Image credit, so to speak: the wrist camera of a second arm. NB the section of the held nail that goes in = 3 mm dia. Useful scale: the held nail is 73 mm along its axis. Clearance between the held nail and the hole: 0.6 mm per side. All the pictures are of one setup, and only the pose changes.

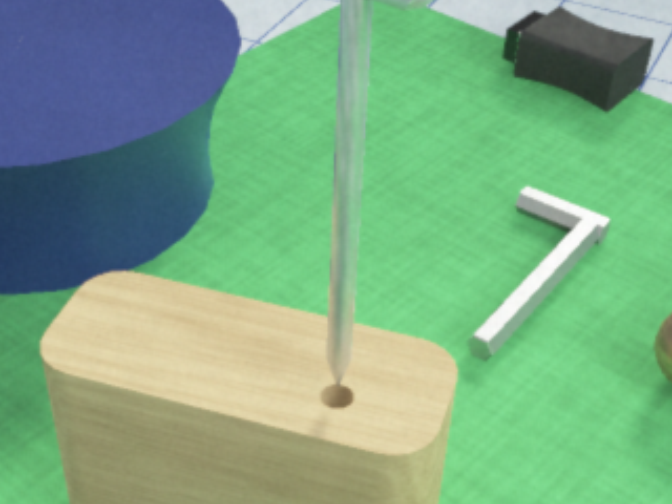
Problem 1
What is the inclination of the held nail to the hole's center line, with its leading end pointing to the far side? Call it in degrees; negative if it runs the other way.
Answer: 0
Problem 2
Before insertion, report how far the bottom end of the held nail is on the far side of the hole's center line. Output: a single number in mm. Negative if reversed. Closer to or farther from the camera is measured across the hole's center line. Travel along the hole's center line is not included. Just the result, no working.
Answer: 0.0
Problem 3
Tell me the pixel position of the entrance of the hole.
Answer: [337, 396]
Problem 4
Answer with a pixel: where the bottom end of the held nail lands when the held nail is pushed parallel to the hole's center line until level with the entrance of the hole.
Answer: [337, 396]
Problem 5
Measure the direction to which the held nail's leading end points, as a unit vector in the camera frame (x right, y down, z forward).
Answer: [-0.02, 0.73, 0.68]

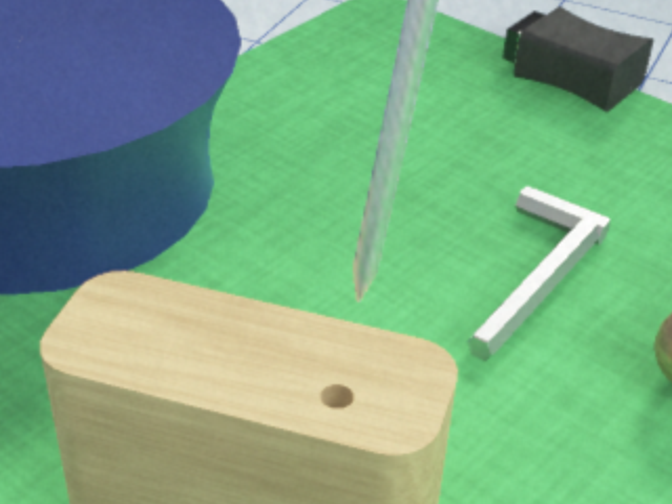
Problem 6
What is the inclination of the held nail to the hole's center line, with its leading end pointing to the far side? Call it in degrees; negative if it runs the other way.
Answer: -7
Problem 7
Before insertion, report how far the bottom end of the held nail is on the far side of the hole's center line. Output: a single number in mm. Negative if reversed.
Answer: 3.1
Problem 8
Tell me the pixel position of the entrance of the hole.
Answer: [337, 396]
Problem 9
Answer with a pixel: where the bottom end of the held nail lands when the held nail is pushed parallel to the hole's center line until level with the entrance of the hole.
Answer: [353, 379]
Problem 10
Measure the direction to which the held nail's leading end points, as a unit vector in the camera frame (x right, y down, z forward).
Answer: [-0.16, 0.80, 0.58]

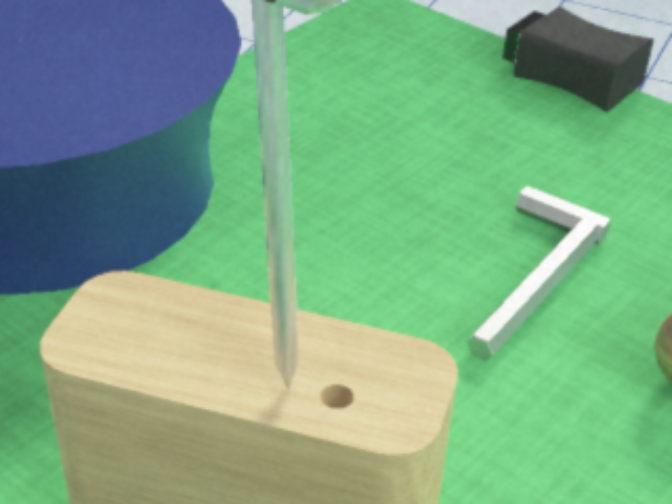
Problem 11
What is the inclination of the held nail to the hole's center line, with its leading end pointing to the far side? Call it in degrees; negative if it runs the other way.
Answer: -2
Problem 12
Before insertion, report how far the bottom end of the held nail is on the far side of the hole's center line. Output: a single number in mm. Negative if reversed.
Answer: 1.1
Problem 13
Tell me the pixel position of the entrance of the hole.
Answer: [337, 396]
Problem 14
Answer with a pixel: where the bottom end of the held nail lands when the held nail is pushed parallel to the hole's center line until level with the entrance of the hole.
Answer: [288, 388]
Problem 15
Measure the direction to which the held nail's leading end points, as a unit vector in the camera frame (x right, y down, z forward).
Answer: [0.02, 0.75, 0.66]

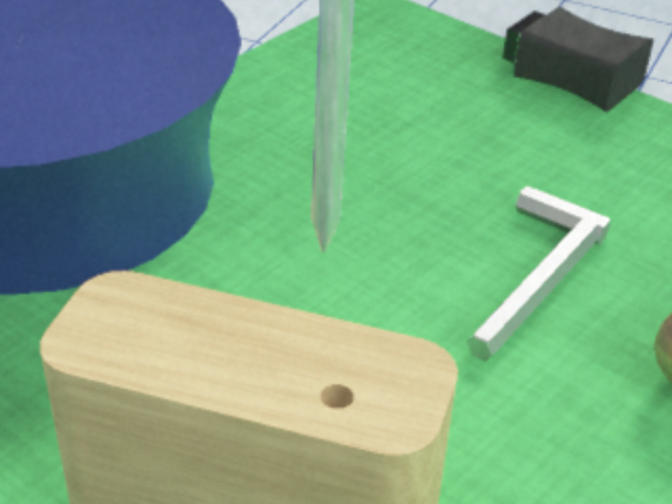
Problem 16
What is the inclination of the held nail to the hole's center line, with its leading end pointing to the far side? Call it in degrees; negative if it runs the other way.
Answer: 2
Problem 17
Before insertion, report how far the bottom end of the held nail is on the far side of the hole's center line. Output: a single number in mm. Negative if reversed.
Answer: -5.4
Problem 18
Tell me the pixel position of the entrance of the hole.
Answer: [337, 396]
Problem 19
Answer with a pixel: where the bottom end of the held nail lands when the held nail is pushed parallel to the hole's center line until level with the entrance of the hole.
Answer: [317, 428]
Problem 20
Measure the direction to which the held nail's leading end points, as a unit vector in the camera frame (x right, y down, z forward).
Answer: [-0.03, 0.71, 0.71]

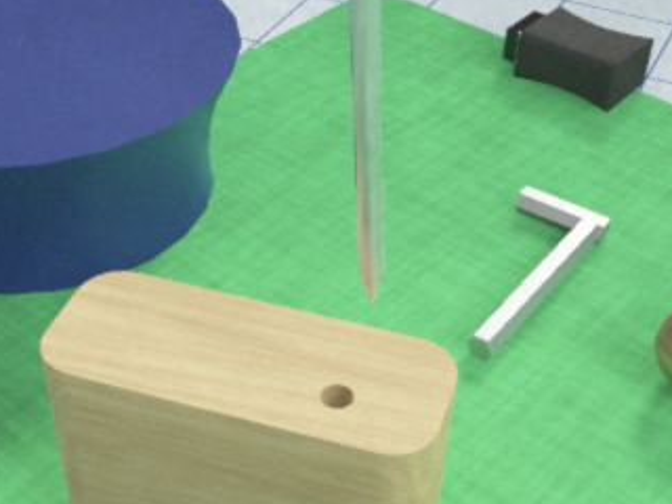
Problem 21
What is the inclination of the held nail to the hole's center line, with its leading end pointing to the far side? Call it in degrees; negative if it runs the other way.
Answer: 2
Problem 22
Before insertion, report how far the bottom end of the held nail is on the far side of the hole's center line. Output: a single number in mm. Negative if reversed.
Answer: 5.7
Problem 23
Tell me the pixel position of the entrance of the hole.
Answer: [337, 396]
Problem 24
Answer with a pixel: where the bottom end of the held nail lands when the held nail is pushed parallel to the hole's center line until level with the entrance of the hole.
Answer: [367, 365]
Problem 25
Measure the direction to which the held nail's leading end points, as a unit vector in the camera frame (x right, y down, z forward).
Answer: [0.05, 0.71, 0.70]
